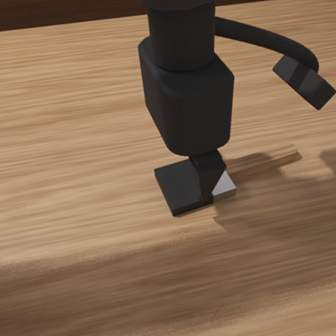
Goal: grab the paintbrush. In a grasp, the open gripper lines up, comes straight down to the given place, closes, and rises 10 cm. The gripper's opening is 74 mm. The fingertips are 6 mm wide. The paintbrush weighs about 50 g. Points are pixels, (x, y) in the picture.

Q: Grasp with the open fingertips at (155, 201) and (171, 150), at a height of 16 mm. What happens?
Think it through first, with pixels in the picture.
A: Way in: clear.
Between the pads: nothing. They close 4 mm short of it.
Answer: The fingers miss it, and close on air.
